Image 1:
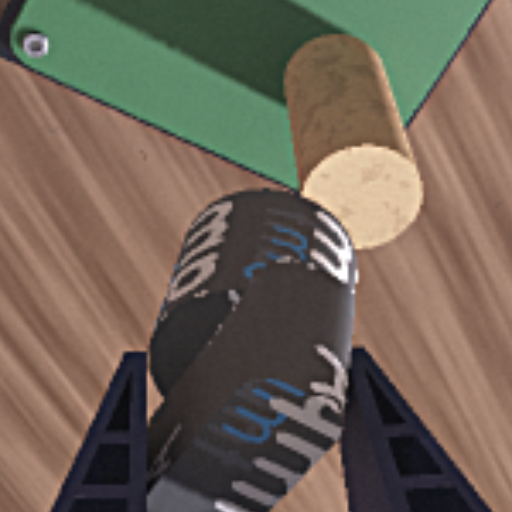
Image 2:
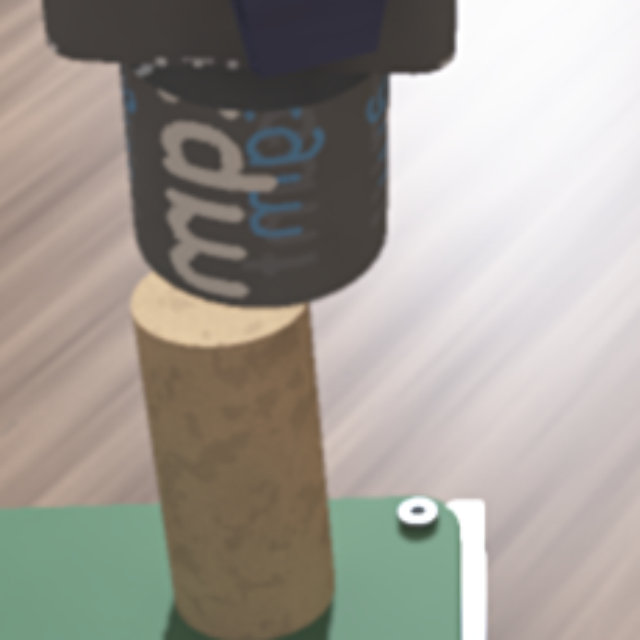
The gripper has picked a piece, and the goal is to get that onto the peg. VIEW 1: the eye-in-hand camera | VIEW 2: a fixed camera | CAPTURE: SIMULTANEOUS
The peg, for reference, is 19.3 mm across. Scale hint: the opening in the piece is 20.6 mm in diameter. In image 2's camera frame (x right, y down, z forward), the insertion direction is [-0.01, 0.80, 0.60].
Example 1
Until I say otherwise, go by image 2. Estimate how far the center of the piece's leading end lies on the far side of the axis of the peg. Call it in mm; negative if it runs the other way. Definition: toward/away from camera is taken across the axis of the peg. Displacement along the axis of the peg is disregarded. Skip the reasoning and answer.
-15

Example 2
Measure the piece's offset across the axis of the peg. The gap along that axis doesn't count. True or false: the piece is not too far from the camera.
True

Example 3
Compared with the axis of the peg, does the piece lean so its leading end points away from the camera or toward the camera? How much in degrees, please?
Away, 9°

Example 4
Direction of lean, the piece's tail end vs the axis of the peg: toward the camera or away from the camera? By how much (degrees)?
Toward, 9°

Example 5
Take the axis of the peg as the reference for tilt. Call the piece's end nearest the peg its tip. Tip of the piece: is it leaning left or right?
Left.

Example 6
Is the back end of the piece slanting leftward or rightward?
It slants rightward.

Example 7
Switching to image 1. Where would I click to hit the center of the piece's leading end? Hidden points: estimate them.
[269, 262]

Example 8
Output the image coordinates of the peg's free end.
[362, 198]

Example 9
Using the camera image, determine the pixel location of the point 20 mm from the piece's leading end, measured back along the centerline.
[250, 350]

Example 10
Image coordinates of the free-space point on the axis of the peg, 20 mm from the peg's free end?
[379, 274]

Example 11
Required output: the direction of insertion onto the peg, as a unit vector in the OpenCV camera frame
[0.04, -0.41, 0.91]

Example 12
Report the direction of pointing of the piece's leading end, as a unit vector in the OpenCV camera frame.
[0.21, -0.39, 0.89]

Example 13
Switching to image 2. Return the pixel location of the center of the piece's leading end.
[262, 227]

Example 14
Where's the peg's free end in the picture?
[220, 296]

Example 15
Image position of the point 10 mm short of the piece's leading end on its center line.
[259, 147]

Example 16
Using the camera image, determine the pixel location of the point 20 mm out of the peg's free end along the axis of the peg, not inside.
[200, 134]

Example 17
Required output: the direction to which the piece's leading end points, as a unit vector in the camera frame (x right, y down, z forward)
[-0.09, 0.69, 0.71]

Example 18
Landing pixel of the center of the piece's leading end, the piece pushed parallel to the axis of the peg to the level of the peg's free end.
[276, 366]

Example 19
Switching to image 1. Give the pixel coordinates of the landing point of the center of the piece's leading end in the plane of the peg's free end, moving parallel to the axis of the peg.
[264, 198]
